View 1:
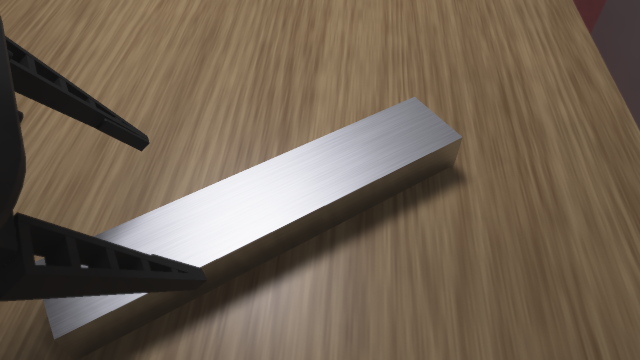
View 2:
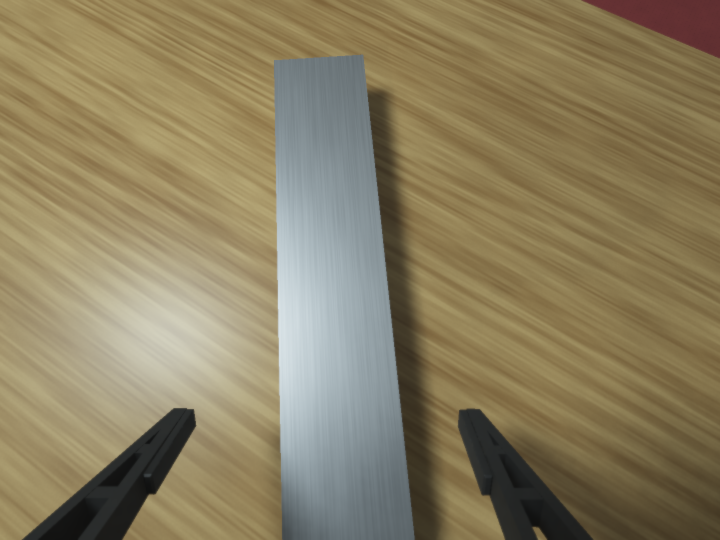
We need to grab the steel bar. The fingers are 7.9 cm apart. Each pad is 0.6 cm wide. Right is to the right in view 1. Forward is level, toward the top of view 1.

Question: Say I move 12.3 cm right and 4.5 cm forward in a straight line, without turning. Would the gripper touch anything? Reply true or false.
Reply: false
